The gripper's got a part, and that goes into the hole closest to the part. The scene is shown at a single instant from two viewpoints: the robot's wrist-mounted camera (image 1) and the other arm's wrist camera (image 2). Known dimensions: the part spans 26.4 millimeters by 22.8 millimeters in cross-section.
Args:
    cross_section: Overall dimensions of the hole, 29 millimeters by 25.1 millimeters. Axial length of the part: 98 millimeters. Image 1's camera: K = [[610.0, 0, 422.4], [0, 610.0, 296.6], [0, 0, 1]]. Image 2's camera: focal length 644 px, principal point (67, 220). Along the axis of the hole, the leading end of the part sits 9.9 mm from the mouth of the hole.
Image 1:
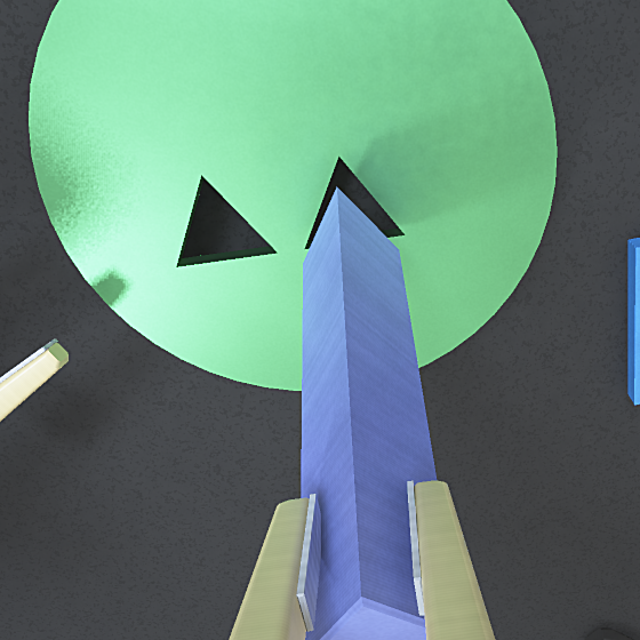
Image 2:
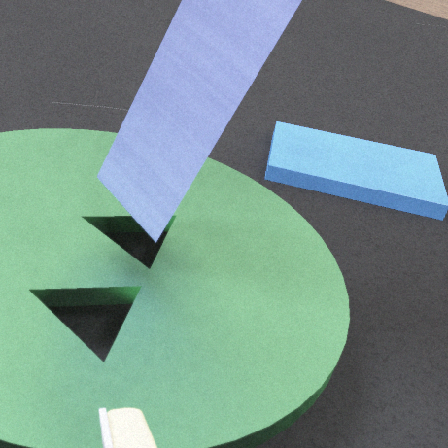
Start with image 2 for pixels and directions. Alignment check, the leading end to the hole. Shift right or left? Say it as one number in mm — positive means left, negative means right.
1
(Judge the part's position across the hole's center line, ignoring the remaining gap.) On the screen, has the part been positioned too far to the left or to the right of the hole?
It has been positioned too far to the right.
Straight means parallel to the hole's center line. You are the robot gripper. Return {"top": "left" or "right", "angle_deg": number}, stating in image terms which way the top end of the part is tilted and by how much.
{"top": "right", "angle_deg": 16}
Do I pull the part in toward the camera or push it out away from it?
Push it out away from the camera, 1 mm.
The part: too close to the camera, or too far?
Too close
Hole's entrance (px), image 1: (349, 214)
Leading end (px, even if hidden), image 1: (346, 232)
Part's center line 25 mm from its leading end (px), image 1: (351, 299)
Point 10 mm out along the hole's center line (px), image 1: (349, 228)
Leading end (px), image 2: (143, 206)
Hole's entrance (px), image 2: (135, 232)
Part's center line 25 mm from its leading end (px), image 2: (184, 132)
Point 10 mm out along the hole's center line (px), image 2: (140, 203)
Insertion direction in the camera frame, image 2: [-0.08, 0.82, 0.57]
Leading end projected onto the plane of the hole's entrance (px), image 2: (138, 235)
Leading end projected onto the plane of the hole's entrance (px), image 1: (347, 219)
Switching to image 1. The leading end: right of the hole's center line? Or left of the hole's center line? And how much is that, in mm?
1 mm left
